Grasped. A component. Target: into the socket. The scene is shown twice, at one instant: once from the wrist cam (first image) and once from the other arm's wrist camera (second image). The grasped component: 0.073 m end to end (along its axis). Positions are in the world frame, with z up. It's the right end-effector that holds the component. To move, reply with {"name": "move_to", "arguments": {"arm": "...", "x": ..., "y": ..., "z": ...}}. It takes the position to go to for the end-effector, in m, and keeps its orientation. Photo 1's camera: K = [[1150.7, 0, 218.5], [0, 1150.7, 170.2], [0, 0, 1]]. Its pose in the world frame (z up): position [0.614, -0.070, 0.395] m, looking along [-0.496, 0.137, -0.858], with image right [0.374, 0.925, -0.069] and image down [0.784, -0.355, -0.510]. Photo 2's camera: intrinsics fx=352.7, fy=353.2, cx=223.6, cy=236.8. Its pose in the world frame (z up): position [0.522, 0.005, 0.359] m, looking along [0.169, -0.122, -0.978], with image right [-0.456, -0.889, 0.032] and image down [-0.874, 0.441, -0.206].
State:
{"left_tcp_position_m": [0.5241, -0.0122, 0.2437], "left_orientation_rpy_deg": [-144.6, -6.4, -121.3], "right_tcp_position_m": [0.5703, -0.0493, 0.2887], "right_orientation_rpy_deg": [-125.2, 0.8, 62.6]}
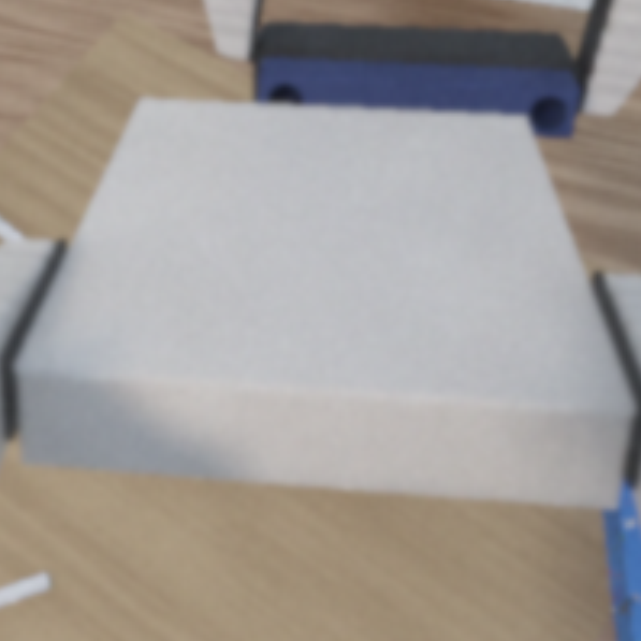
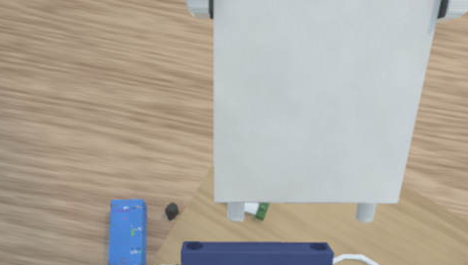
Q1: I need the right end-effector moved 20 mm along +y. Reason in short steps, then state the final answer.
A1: Now at [0.5703, -0.0493, 0.2887]
Move by [0.0000, 0.0200, 0.0000]
x: 0.5703 + 0.0000 = 0.5703
y: -0.0493 + 0.0200 = -0.0293
z: 0.2887 + 0.0000 = 0.2887
=> {"name": "move_to", "arguments": {"arm": "right", "x": 0.5703, "y": -0.0293, "z": 0.2887}}
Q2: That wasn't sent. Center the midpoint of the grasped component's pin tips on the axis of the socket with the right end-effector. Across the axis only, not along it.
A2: {"name": "move_to", "arguments": {"arm": "right", "x": 0.5764, "y": -0.0382, "z": 0.2881}}
